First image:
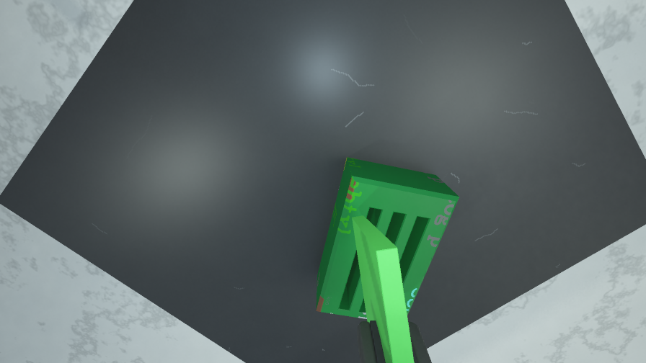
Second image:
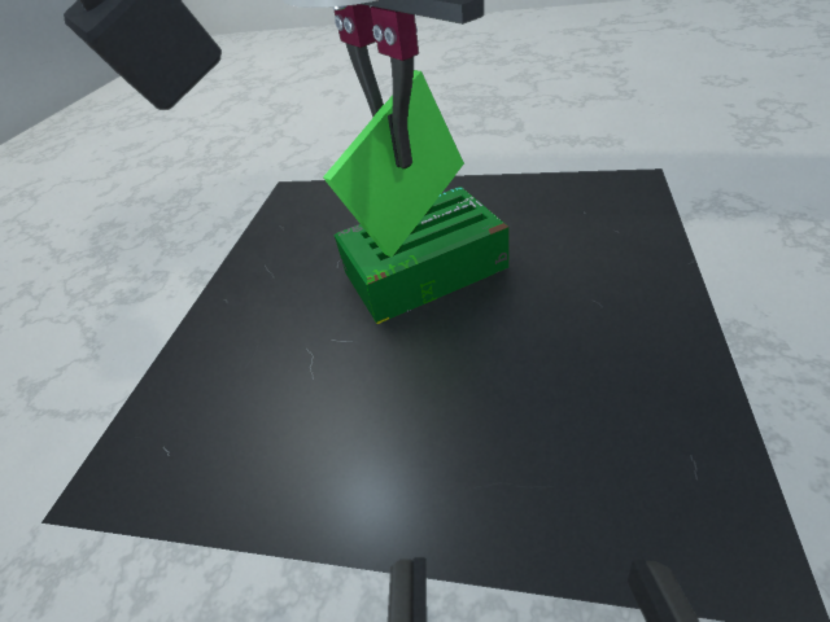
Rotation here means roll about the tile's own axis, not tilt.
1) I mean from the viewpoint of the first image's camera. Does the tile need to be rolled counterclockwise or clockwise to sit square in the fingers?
clockwise
